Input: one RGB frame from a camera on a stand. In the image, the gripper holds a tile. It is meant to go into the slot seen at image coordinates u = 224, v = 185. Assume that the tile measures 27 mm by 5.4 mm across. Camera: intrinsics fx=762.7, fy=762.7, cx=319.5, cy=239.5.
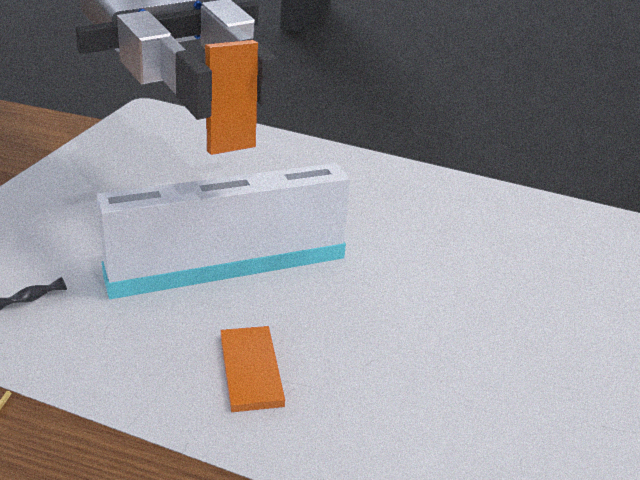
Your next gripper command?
Swing the tile's top 6.2° toward the camera, pivoting on its leading end. Turn it 11.9° clockwise, as seen from its top. Shift the tile 3.7 mm left and 20.0 mm away from the camera. Then slide it straight in.
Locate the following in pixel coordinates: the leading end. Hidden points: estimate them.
(231, 149)
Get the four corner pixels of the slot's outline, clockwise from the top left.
(199, 185), (246, 179), (250, 185), (202, 191)
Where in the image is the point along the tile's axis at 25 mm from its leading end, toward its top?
(231, 104)
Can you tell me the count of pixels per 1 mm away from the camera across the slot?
0.9
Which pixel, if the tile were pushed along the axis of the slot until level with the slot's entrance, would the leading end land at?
(231, 203)
